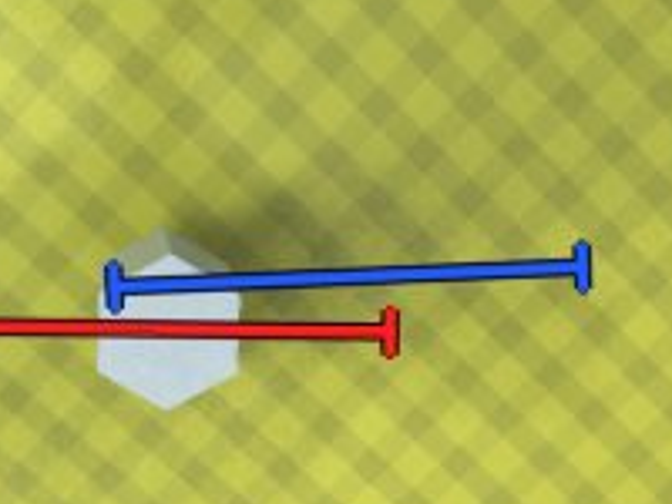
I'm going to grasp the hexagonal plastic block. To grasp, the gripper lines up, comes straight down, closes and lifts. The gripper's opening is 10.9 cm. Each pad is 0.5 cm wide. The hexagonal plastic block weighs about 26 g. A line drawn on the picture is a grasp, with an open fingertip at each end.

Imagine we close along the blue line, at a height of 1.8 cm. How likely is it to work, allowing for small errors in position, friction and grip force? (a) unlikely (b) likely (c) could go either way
a
